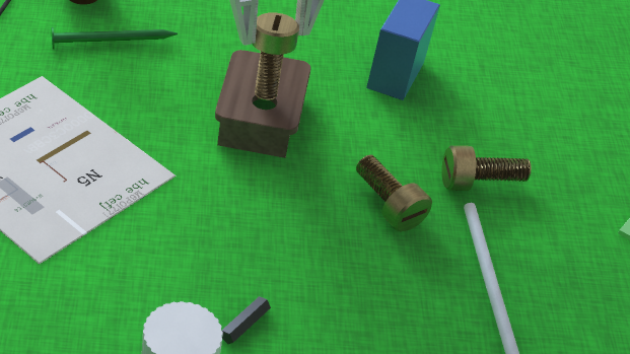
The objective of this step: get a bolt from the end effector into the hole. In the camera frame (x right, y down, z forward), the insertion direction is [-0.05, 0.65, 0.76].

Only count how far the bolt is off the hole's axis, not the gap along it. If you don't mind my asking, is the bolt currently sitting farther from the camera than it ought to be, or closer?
closer

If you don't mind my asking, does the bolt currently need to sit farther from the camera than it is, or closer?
farther

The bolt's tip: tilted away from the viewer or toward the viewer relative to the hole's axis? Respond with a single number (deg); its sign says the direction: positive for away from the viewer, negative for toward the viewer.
-7

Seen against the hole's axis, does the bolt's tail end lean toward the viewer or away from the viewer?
away

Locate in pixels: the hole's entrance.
(264, 101)

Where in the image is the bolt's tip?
(265, 94)

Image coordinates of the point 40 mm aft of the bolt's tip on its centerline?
(276, 25)

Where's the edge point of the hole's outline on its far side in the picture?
(265, 93)

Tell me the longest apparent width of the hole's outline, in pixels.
26 px

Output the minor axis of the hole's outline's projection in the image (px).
16 px

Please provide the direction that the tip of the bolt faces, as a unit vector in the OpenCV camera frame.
[-0.07, 0.74, 0.67]

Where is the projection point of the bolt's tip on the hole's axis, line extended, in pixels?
(265, 93)

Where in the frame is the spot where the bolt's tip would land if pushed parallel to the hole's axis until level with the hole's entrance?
(264, 103)
